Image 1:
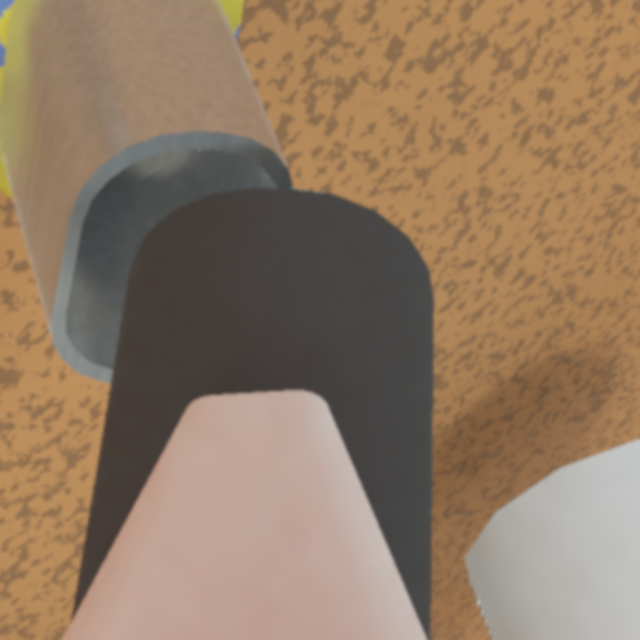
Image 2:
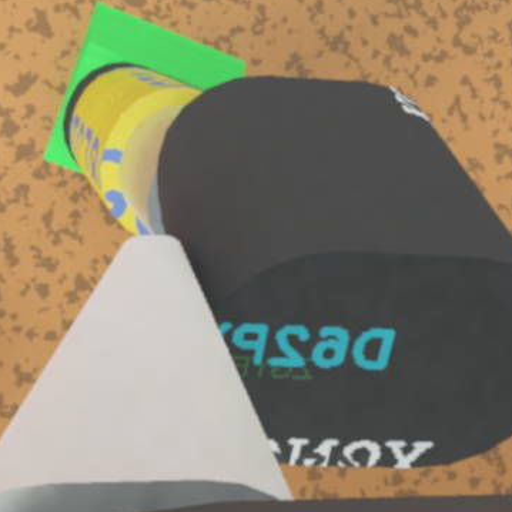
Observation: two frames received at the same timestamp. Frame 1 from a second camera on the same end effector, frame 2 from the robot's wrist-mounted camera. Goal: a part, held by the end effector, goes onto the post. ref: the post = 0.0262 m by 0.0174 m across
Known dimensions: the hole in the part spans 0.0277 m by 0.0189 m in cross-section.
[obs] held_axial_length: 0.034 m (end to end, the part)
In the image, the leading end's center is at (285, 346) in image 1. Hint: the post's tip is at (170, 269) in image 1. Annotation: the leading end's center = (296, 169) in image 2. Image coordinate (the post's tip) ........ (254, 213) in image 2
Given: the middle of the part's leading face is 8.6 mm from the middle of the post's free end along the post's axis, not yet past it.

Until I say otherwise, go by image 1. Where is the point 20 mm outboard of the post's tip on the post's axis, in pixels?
(238, 472)
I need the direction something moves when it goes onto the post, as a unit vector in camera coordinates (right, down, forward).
[-0.28, -0.84, 0.47]
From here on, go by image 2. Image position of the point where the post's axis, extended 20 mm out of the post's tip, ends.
(307, 253)
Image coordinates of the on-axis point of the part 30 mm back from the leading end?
(369, 337)
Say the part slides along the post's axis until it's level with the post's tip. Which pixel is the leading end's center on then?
(274, 158)
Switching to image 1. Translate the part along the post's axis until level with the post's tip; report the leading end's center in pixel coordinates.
(255, 266)
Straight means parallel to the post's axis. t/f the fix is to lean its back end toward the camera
false
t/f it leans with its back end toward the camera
true
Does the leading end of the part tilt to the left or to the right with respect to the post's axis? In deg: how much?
right, 18.9°
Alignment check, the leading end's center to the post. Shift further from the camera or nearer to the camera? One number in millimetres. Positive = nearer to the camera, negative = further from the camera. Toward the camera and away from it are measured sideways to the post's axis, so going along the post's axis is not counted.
2.8
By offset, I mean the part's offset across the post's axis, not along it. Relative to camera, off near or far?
Far
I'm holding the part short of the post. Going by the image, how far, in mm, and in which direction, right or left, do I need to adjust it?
6.4 mm, left
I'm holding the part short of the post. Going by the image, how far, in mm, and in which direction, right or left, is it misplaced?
6.4 mm, right
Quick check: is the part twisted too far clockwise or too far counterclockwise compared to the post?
counterclockwise
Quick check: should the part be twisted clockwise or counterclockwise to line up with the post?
clockwise
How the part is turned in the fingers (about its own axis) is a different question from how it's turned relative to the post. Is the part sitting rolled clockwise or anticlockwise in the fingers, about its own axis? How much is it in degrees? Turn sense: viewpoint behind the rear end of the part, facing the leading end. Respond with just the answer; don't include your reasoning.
clockwise, 2.7°
